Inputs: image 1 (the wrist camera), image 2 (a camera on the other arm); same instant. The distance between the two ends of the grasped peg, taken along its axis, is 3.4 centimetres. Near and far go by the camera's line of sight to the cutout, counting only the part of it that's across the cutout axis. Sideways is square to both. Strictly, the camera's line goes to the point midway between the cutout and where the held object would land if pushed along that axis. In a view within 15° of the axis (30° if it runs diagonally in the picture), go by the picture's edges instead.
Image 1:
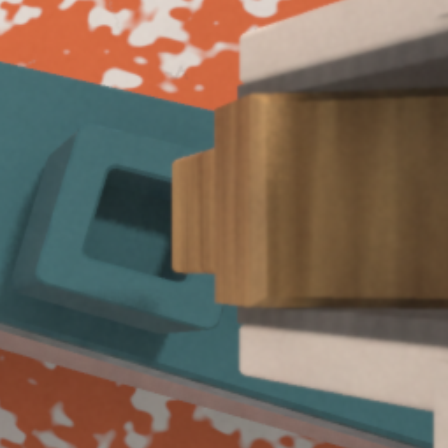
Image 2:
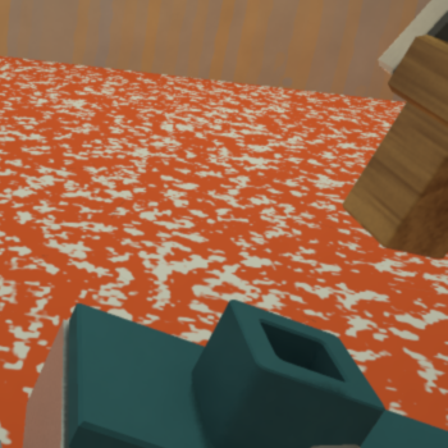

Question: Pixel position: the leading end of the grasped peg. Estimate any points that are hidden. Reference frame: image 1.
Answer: (234, 215)
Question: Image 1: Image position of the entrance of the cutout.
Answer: (147, 224)
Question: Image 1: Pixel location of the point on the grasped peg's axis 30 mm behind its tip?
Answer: (360, 200)
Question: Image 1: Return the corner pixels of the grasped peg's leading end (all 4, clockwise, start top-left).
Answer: (176, 165), (293, 163), (294, 267), (176, 266)
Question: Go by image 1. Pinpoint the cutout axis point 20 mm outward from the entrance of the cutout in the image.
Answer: (198, 203)
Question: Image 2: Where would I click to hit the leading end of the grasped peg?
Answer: (389, 233)
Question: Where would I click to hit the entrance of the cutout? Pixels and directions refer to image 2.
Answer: (302, 349)
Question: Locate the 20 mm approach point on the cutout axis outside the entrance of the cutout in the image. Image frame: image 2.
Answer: (351, 266)
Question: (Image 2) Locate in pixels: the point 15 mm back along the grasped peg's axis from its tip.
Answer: (436, 164)
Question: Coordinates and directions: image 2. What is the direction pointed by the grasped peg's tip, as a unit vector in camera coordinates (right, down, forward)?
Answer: [-0.33, 0.83, 0.45]
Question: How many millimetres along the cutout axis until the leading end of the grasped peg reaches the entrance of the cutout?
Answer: 29.4 mm
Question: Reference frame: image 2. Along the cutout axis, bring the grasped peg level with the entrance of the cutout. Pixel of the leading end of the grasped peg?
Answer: (313, 359)
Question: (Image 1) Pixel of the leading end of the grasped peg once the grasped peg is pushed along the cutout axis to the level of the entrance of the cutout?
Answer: (152, 244)
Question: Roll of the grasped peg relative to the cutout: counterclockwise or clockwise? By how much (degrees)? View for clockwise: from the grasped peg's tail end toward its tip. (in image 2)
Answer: counterclockwise, 17°
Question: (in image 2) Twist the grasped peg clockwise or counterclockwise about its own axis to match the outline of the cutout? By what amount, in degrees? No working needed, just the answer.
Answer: clockwise, 17°
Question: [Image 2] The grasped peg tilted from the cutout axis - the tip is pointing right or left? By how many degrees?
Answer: left, 3°
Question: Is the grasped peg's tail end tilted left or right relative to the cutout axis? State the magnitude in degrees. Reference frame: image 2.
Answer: right, 3°
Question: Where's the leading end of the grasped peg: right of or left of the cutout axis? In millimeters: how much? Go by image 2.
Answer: right, 2.7 mm
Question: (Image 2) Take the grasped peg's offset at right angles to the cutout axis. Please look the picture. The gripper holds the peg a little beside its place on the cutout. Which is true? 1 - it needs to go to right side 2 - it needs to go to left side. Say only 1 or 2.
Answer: 2
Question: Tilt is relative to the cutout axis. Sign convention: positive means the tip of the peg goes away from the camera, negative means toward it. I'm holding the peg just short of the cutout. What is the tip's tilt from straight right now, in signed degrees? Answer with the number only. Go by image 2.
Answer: 6
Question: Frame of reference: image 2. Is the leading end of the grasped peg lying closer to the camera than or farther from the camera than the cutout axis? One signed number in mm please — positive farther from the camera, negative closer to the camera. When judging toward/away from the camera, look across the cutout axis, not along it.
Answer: -1.8
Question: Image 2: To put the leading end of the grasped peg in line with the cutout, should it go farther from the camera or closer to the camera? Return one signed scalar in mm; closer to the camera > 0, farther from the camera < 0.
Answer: -1.8
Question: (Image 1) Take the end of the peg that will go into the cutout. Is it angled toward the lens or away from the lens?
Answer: Away from the lens
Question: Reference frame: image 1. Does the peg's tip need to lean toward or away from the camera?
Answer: It needs to lean toward the camera.
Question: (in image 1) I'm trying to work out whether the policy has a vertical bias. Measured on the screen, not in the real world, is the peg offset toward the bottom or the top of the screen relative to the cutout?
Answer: Bottom
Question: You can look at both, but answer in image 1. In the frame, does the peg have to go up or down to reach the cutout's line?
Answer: It has to go up in the frame.
